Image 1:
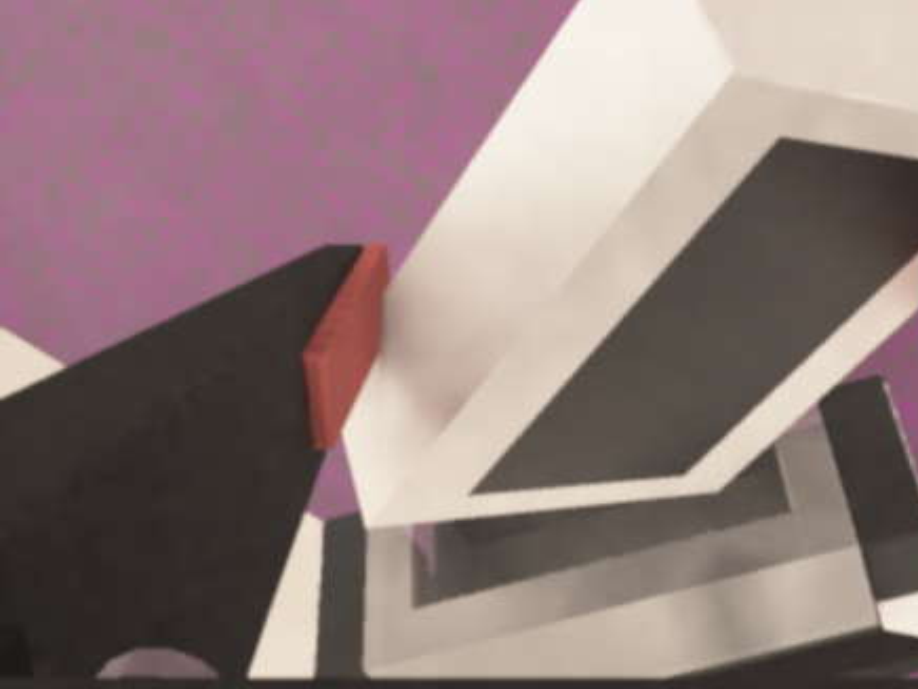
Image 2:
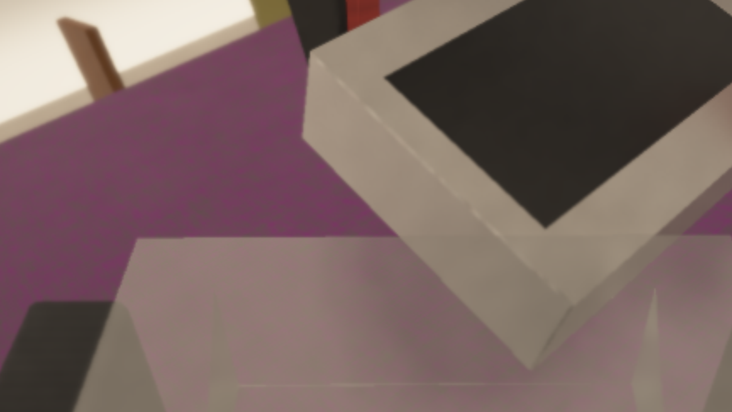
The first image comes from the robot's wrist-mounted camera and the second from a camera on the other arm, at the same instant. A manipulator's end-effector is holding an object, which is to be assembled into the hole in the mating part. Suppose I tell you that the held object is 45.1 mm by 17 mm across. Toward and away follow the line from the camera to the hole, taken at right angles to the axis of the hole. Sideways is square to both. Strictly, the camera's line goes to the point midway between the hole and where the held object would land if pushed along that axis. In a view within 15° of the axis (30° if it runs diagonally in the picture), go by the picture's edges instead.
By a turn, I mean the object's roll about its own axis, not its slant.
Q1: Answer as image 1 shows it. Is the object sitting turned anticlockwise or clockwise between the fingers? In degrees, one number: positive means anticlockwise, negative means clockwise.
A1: 25

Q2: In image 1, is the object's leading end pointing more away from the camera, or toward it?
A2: Away

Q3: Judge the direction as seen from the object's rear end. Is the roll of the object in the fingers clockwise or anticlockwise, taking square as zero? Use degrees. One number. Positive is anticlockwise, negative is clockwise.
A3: 25

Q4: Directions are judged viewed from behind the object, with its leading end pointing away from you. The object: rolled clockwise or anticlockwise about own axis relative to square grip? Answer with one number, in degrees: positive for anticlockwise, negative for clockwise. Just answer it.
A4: 25

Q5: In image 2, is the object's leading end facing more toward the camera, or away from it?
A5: Toward

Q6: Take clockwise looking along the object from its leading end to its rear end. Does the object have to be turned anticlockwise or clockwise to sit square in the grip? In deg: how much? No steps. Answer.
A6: Anticlockwise, 25 deg
